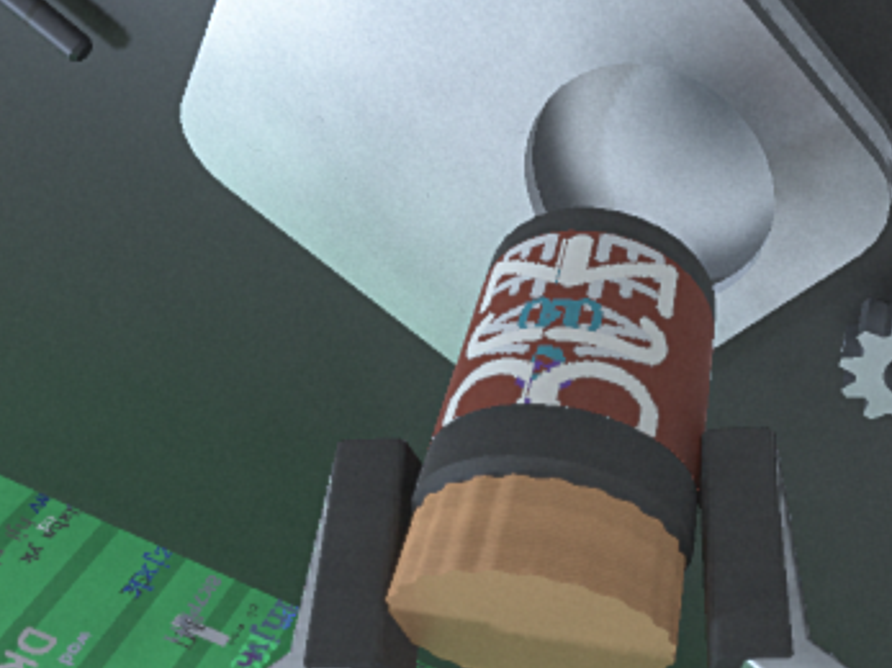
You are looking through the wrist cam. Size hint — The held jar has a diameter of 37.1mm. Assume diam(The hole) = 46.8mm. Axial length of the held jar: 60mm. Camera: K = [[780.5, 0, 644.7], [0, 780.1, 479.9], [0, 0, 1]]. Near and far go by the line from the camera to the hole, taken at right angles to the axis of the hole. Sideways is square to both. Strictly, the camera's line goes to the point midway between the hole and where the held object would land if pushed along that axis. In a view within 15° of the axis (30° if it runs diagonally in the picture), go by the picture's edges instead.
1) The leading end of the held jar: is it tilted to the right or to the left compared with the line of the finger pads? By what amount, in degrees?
7 degrees right
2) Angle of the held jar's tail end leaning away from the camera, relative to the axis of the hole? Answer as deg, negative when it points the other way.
2
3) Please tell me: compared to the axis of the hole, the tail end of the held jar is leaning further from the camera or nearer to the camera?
Further
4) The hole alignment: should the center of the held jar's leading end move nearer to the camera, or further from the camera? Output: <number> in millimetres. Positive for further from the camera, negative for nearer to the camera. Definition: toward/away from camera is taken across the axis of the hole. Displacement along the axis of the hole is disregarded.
-2.2
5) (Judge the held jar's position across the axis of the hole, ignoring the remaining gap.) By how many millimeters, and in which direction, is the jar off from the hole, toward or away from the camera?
2.2 mm away from the camera
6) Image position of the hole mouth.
(645,198)
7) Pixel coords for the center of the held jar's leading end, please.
(603,295)
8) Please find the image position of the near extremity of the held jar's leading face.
(641,221)
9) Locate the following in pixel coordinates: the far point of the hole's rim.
(602,287)
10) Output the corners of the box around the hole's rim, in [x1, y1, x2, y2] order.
[524, 63, 774, 304]
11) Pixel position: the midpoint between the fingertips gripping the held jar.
(560,456)
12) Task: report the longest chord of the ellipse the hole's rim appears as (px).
263
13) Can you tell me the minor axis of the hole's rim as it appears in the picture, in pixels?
225
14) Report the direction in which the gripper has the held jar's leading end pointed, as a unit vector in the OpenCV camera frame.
[0.12, -0.83, 0.55]
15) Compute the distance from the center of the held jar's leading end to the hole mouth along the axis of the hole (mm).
26.0
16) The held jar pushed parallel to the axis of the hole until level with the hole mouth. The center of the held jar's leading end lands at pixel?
(645,210)
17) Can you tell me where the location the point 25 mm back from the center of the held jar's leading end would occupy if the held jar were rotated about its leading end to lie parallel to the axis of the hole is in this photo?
(551,399)
